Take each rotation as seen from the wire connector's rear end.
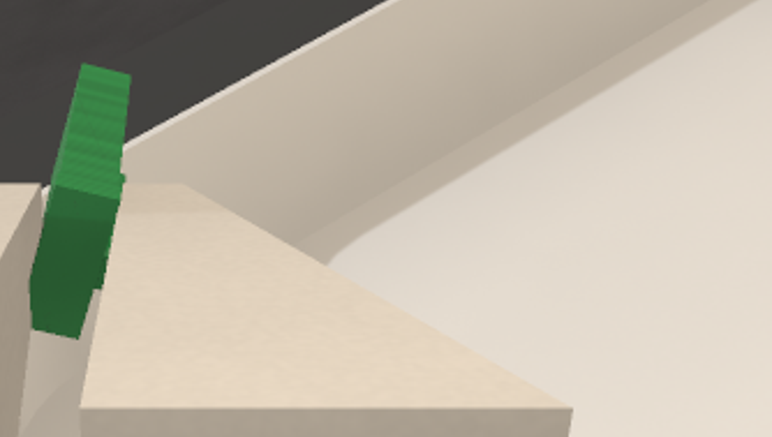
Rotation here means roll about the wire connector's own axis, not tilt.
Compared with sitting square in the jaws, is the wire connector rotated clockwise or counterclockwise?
Clockwise
